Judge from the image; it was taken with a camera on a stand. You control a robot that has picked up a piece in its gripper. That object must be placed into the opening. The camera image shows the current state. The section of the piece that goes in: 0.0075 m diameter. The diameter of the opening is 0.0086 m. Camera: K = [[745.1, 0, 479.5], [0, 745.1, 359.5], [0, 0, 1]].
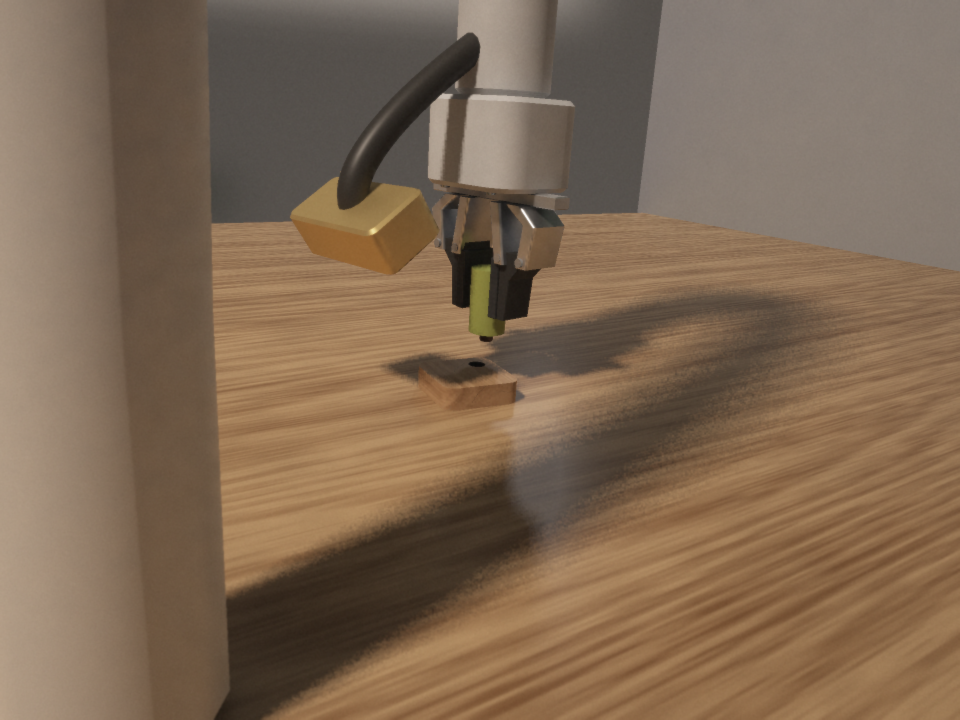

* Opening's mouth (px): (476, 364)
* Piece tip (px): (485, 340)
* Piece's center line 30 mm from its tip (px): (489, 286)
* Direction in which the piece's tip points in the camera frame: [-0.06, 0.95, 0.31]
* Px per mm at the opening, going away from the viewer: 0.6
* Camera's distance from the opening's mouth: 39.7 cm
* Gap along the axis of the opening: 9.7 mm
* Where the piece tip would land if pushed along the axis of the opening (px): (484, 357)
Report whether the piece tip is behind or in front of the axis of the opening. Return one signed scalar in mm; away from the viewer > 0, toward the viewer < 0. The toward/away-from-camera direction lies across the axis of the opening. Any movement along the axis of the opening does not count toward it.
13.0
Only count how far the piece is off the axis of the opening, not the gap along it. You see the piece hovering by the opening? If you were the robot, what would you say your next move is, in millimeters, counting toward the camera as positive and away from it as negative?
+13.0 mm
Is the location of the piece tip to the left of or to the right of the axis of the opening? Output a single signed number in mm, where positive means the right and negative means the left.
4.2
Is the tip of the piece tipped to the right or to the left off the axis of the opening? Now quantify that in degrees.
0.0 degrees
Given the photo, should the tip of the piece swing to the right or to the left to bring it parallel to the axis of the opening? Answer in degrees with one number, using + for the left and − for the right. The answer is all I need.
0.0
